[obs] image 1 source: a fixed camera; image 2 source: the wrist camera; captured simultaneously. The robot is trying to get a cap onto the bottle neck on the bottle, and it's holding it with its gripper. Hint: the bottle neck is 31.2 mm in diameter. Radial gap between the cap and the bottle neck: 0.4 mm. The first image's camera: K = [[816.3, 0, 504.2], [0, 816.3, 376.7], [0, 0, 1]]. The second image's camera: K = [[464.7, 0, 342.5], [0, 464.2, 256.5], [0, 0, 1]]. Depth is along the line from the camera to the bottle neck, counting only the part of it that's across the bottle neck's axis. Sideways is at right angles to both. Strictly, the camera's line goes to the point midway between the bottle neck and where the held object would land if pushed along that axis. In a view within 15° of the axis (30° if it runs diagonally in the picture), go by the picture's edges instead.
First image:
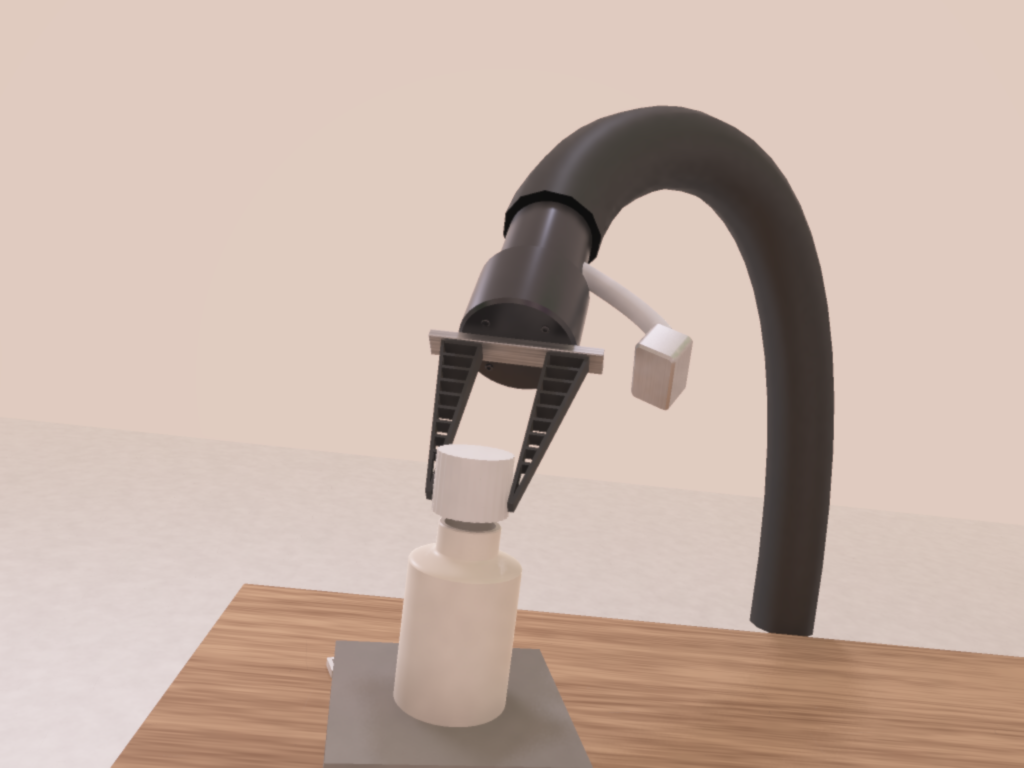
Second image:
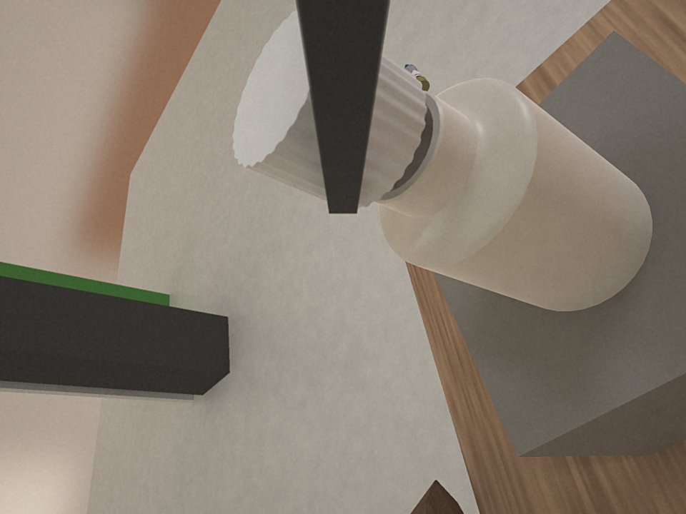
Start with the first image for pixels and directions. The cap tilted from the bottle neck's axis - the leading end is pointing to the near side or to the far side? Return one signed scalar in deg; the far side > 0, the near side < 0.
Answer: -1
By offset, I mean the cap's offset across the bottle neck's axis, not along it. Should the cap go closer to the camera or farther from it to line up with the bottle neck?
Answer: Farther
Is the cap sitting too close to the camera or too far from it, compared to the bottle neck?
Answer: Too close
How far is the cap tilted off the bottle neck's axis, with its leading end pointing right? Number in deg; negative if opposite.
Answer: +1
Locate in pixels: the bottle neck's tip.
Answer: [470, 523]
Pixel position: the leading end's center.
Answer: [469, 511]
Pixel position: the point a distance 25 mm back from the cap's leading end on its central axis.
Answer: [475, 461]
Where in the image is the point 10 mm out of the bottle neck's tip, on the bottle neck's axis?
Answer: [472, 503]
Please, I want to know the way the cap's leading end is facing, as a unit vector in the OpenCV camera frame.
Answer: [-0.11, 0.99, 0.09]
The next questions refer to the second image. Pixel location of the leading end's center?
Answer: [371, 141]
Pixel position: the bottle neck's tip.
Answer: [395, 146]
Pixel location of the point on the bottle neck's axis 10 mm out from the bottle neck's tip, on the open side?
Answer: [367, 131]
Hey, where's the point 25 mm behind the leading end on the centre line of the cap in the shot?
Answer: [290, 96]
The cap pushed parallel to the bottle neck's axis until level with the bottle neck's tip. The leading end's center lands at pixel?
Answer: [388, 150]
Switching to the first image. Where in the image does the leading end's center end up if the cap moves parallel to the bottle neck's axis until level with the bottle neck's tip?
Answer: [468, 524]
